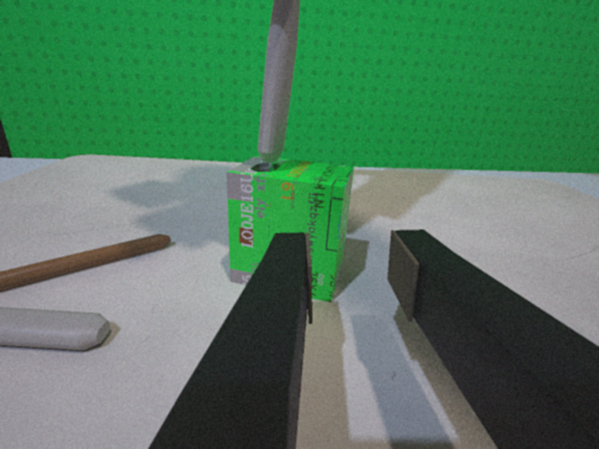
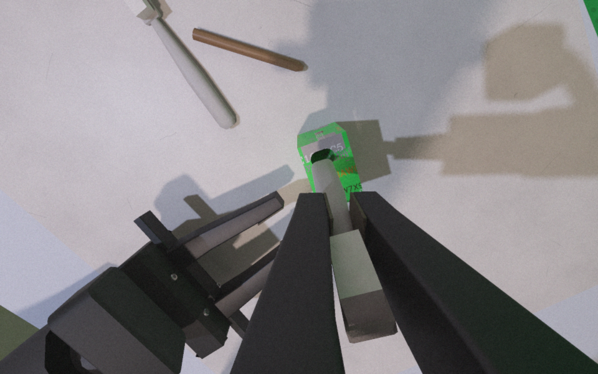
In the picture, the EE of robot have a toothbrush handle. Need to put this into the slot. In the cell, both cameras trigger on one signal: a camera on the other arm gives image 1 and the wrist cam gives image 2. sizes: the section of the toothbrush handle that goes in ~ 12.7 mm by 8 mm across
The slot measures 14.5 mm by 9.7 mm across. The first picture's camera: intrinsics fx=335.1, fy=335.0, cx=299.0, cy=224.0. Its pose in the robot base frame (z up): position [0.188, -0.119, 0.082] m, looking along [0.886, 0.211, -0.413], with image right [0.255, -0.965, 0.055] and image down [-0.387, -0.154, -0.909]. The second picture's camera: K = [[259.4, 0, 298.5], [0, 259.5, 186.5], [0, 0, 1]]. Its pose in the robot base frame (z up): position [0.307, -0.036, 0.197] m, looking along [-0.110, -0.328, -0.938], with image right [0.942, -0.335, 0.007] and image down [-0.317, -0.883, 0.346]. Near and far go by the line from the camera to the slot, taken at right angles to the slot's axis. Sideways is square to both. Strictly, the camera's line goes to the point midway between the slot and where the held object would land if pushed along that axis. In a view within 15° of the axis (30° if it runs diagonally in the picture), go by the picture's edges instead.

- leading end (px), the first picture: (269, 159)
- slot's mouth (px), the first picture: (265, 167)
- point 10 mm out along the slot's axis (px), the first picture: (265, 141)
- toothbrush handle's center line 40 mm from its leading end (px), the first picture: (282, 40)
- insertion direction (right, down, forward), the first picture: [-0.06, 0.91, 0.41]
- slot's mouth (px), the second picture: (322, 157)
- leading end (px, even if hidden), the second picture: (321, 164)
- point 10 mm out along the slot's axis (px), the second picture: (324, 162)
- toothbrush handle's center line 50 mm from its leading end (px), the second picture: (334, 207)
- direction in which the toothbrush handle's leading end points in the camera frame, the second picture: [-0.03, -0.43, 0.90]
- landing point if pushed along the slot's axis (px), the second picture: (321, 162)
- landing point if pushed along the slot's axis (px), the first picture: (269, 169)
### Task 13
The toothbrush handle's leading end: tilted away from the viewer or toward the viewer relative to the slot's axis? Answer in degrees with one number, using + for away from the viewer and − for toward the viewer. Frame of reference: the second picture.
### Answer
-6
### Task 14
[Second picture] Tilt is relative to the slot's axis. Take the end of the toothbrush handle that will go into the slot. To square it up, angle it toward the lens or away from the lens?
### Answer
Away from the lens
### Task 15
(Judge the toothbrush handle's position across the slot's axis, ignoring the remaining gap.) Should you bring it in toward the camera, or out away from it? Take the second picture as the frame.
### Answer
In toward the camera
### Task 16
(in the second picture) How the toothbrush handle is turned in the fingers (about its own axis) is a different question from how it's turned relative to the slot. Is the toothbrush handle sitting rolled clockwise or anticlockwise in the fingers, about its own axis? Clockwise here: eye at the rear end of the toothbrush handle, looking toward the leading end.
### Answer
anticlockwise
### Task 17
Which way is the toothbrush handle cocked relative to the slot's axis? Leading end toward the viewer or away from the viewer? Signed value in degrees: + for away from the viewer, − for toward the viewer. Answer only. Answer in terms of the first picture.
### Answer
3
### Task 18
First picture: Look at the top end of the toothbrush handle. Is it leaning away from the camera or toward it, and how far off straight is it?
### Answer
Toward the camera, 3 degrees
